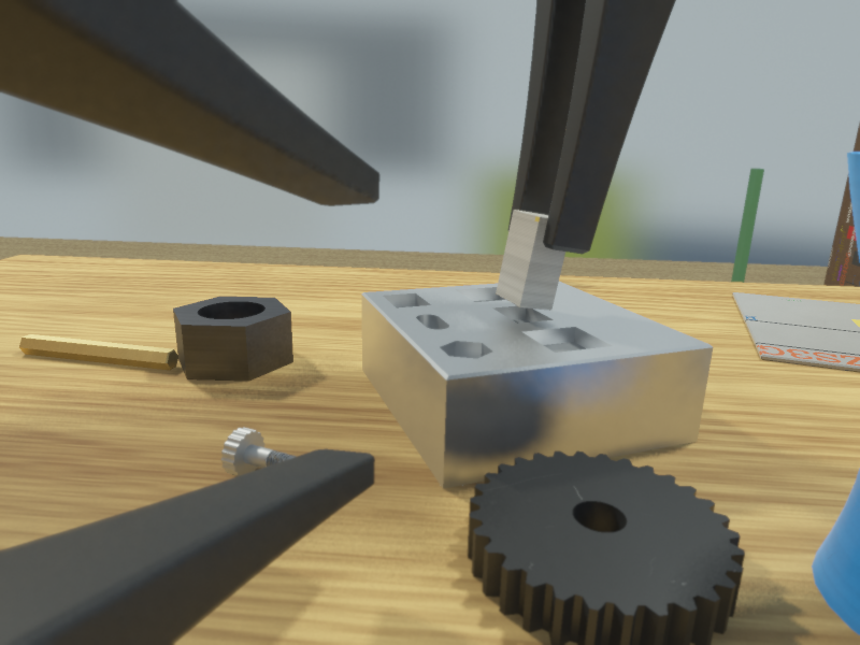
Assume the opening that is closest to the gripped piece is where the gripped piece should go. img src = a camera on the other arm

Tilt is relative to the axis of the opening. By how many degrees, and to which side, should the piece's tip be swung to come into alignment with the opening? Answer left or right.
8 degrees, right
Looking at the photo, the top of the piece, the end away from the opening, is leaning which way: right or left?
right
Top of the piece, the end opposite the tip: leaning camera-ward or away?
Away
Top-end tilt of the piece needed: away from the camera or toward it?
The top end needs tilting 5° toward the camera.
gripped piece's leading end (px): (522, 302)
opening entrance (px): (522, 313)
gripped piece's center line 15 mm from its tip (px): (533, 256)
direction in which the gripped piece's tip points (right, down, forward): [-0.18, 0.96, 0.23]
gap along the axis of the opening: 4 mm
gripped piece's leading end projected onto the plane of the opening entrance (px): (522, 313)
